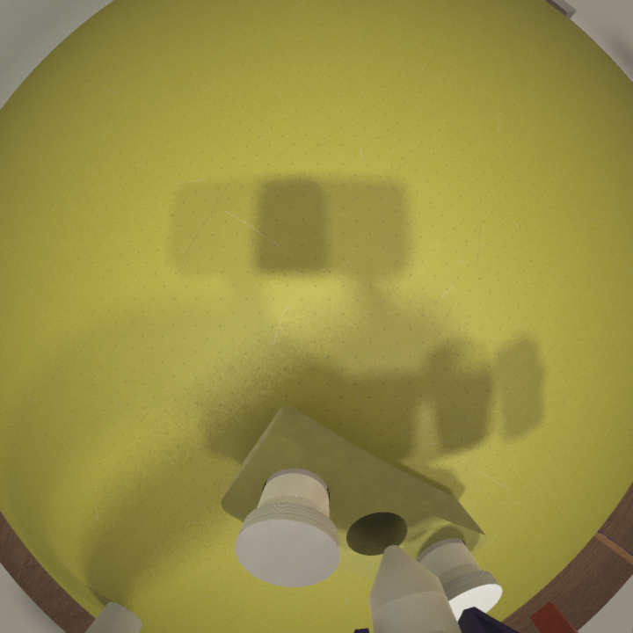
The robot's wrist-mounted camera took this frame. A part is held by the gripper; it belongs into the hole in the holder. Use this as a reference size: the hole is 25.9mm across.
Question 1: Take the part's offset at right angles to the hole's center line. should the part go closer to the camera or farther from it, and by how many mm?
closer to the camera, 1.9 mm
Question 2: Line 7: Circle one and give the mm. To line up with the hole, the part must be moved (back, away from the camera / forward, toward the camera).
Forward, toward the camera, 1.9 mm
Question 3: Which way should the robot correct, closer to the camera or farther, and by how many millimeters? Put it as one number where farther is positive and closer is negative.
-1.9 mm
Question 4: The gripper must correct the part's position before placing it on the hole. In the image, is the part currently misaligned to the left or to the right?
To the right
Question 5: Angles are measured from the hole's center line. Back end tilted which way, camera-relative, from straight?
Away from the camera.
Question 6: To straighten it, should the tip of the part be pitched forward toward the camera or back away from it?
The tip should be pitched back away from the camera.
